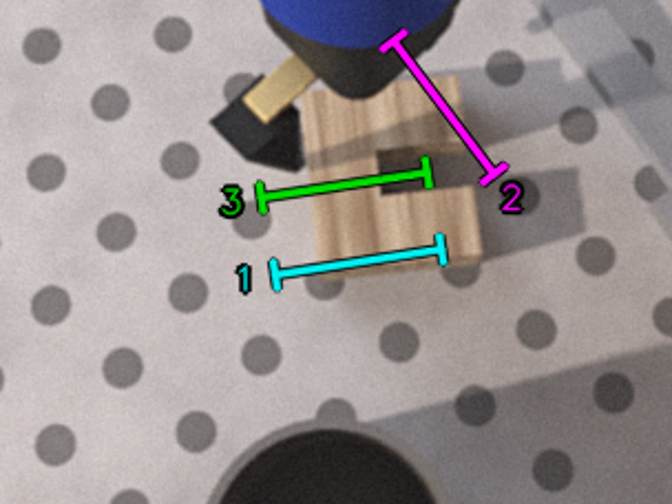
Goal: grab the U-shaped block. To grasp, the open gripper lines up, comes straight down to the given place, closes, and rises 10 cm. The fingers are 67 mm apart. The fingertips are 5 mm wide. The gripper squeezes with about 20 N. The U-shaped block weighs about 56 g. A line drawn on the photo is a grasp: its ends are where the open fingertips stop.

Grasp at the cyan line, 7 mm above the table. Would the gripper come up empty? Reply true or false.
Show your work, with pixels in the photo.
Open fingertips: (275, 274) and (441, 249)
Way in: a finger hits the U-shaped block at (445, 235).
Answer: true
